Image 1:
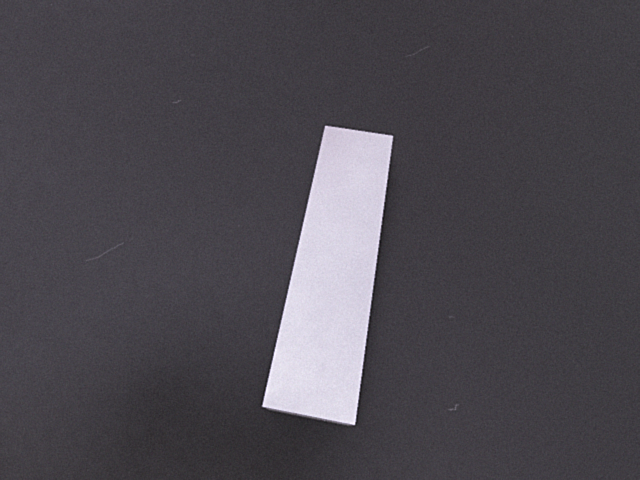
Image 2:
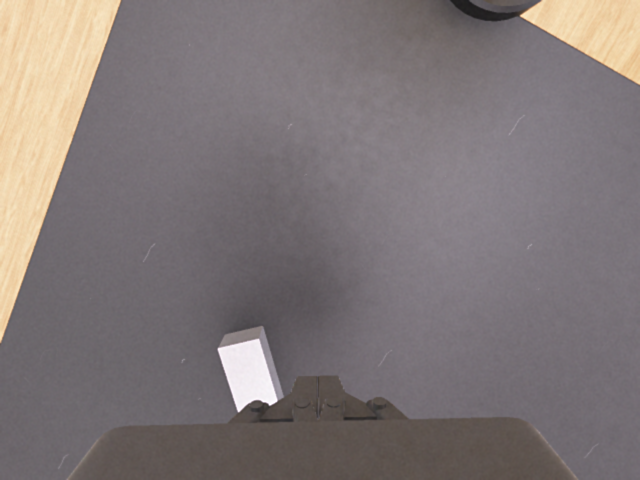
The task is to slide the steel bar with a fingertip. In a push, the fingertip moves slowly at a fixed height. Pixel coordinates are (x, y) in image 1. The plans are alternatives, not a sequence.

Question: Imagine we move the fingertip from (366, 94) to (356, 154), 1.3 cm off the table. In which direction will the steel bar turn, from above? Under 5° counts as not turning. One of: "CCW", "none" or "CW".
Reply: none

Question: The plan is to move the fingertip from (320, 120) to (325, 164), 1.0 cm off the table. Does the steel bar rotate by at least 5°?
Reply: No.

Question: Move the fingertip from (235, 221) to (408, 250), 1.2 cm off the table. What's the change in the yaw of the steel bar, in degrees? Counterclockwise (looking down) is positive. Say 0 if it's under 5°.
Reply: -46
